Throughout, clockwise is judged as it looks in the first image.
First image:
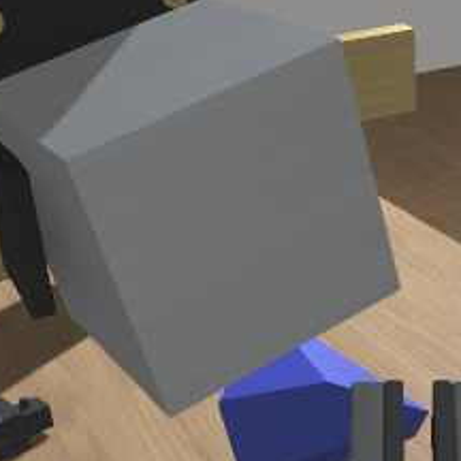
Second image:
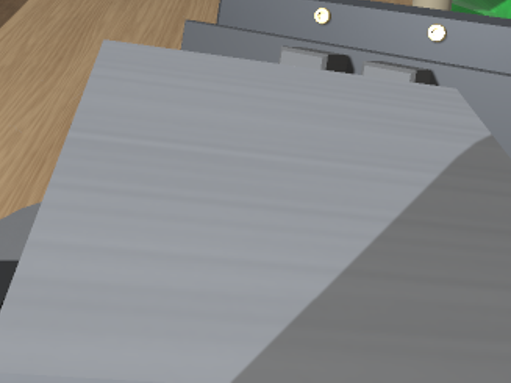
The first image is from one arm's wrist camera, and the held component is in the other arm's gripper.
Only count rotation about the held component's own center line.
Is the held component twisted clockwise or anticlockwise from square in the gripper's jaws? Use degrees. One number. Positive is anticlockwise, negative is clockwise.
+11
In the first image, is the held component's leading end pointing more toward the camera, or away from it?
toward
